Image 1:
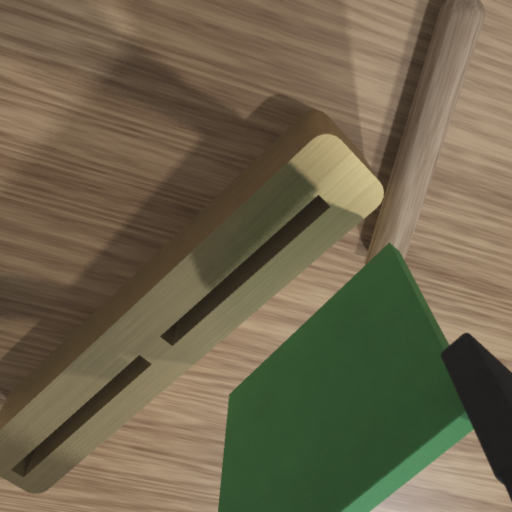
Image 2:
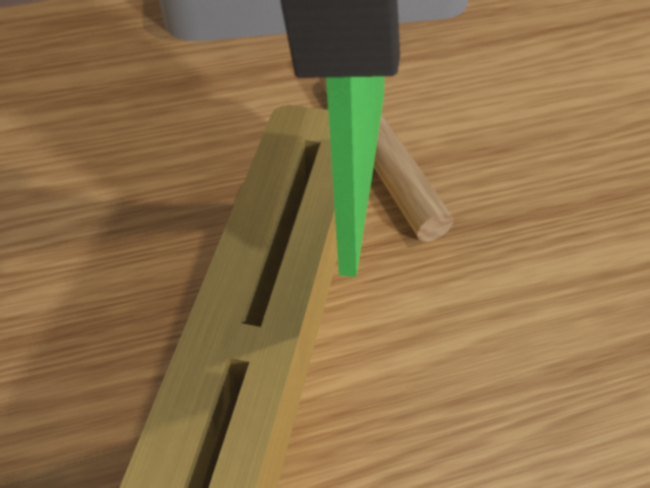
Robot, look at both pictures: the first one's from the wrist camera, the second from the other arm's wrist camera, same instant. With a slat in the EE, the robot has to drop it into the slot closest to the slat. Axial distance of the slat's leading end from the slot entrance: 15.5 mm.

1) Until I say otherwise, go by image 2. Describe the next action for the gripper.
Swing the slat's back end 3° right, pivoting on its leading end. Roll it 4° clockwise, as seen from its back end. Shift the slat 0.0216 m left and 0.0032 m towards the camera. Then push it straight in.
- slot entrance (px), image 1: (241, 274)
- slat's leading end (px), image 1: (310, 326)
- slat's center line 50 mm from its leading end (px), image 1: (326, 445)
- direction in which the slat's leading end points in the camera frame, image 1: [-0.03, -0.39, 0.92]
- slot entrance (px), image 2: (285, 223)
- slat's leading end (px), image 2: (364, 175)
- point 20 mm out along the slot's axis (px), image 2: (281, 172)
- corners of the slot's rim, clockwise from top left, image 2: (304, 139), (321, 142), (260, 327), (240, 323)
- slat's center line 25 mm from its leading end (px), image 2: (363, 100)
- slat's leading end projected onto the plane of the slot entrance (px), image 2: (361, 214)
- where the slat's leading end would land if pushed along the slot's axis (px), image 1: (305, 299)

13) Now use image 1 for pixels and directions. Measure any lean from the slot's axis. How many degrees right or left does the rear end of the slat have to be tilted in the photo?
2° right.

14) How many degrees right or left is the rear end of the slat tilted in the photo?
2° left.
